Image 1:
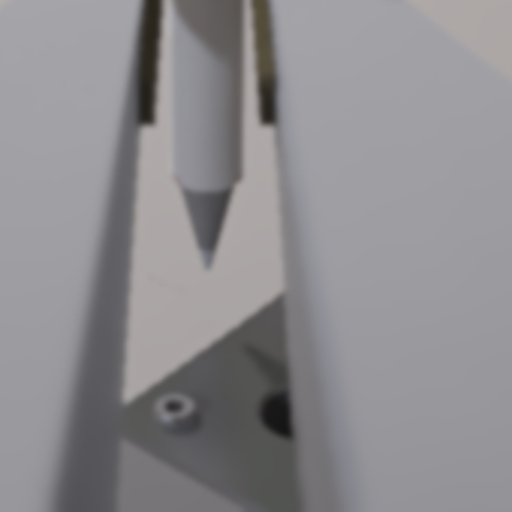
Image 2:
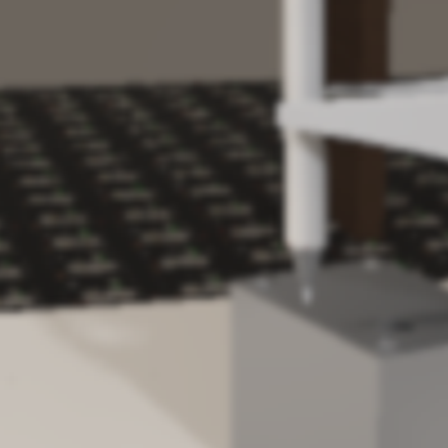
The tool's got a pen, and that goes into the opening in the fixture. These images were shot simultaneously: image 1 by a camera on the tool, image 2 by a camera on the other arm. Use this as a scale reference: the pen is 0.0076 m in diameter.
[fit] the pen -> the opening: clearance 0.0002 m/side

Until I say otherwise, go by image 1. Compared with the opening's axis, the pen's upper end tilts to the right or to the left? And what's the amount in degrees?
0 deg
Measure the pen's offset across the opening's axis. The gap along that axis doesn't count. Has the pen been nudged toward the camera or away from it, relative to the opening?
Away from it
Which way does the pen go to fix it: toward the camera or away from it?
Toward the camera, 17 mm.
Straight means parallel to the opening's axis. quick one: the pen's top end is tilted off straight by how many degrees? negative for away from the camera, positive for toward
-2°
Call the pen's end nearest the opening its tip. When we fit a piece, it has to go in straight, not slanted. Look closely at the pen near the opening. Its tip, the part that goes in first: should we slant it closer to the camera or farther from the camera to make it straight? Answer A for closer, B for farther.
B
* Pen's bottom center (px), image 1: (207, 268)
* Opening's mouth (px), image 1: (301, 411)
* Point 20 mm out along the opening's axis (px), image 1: (308, 254)
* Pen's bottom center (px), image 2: (307, 301)
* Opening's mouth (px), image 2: (398, 324)
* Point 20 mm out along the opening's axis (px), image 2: (401, 232)
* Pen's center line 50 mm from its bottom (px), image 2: (303, 58)
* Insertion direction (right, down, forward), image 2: [-0.04, 0.97, 0.23]
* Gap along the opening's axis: 6 mm
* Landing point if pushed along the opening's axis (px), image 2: (307, 329)
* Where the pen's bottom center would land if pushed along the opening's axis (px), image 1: (207, 311)
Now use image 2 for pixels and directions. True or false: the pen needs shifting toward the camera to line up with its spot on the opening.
False
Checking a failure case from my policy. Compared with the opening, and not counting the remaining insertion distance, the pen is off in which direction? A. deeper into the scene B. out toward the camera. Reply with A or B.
B
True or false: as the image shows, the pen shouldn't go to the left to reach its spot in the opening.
True
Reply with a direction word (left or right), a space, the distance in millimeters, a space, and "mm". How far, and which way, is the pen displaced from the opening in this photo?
left 19 mm
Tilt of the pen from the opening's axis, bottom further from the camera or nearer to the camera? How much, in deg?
0 deg
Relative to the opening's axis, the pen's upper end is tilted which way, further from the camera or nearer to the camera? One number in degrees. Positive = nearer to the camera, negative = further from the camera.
0
